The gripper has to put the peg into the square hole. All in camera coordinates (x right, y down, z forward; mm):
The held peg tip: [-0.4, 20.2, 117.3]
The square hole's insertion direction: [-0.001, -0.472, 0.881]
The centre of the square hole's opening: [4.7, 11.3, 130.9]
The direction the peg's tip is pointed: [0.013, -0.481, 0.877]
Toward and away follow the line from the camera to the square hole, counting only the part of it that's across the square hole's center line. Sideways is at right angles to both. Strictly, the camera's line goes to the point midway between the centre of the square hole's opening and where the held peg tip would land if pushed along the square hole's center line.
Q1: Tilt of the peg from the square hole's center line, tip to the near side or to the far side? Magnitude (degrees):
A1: near side, 1°
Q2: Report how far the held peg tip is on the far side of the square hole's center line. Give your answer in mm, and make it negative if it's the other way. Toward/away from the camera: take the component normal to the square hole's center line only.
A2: 1.3
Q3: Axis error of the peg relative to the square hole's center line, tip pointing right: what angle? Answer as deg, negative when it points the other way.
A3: 1
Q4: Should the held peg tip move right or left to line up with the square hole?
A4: right
